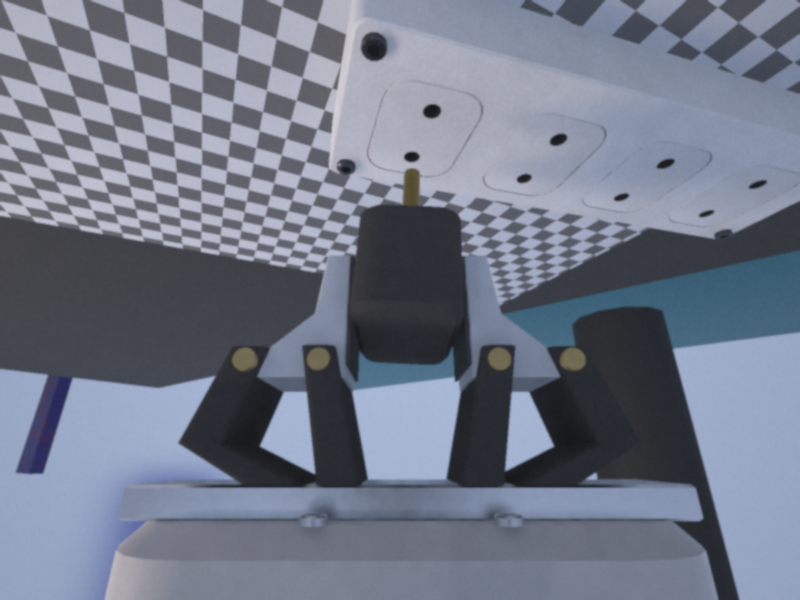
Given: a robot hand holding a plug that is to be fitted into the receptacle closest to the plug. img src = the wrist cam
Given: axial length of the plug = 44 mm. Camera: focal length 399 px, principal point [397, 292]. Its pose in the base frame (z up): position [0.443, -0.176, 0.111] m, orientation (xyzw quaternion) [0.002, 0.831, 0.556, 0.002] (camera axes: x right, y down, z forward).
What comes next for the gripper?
Swing the plug's tail end 2 degrees right and 5 degrees away from the camera, pivoting on its tip. Turn it 15 degrees clockwise, as seen from its tail end. Move the plug 3.4 mm right and 2.5 mm toward the camera. Then guide it straight in.
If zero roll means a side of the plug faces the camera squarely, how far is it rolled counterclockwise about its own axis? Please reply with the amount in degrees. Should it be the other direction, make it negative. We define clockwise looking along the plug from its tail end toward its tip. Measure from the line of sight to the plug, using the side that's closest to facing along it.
0
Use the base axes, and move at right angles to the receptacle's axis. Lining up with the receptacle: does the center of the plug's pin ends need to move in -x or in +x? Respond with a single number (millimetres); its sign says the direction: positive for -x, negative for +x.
3.3
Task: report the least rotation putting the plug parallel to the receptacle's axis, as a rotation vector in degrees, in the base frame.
[-5, -3, 0]
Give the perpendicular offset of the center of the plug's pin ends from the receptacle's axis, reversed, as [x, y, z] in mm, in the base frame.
[-3.3, -2.7, 0.0]
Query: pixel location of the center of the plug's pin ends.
[410, 196]
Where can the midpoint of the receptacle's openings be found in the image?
[421, 135]
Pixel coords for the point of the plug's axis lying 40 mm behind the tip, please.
[405, 325]
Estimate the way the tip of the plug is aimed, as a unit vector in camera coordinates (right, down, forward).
[0.05, -0.89, 0.45]
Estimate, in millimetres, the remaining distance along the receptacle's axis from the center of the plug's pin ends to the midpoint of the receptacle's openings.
19.9 mm
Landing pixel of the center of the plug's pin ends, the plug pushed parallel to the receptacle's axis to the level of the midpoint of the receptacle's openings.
[410, 142]
